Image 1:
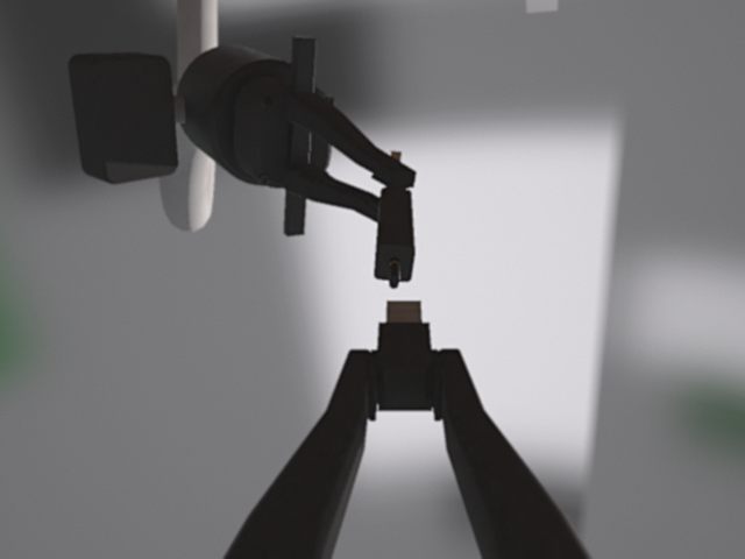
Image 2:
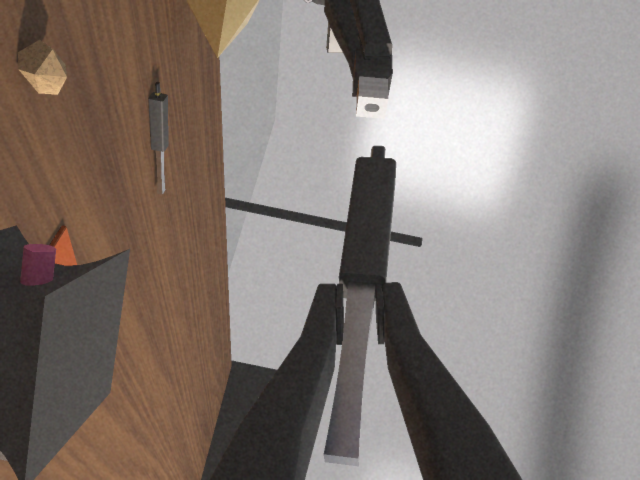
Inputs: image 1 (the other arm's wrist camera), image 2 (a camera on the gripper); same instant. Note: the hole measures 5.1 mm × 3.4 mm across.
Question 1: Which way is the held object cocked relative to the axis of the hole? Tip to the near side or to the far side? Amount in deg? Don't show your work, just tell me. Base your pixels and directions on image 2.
Far side, 1 degree
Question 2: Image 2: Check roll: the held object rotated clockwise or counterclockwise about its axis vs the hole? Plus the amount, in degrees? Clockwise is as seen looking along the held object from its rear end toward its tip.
Counterclockwise, 7 degrees
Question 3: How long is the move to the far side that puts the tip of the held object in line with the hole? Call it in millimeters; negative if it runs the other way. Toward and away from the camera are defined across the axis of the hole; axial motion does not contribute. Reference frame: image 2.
2.3
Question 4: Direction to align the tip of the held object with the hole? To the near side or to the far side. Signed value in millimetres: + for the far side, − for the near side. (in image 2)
2.3
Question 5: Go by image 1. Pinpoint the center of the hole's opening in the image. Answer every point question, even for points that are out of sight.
(403, 318)
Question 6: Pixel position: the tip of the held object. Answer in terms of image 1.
(394, 282)
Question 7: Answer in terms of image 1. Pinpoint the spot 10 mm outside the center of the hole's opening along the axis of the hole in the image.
(403, 299)
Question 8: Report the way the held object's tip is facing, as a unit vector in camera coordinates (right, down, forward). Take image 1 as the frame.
[-0.03, 0.51, -0.86]
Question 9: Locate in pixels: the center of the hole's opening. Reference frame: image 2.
(371, 107)
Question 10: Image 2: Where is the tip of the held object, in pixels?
(378, 148)
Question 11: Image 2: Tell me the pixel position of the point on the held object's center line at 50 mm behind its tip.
(363, 278)
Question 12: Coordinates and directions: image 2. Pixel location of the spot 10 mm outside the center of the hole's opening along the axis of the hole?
(371, 126)
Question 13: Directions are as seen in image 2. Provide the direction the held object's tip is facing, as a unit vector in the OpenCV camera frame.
[0.14, -0.75, 0.64]
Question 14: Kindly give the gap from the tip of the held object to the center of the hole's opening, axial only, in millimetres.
23.5 mm
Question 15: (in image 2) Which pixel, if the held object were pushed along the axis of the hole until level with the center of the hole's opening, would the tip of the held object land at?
(378, 102)
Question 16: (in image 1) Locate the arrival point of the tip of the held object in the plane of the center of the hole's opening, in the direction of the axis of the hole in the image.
(393, 325)
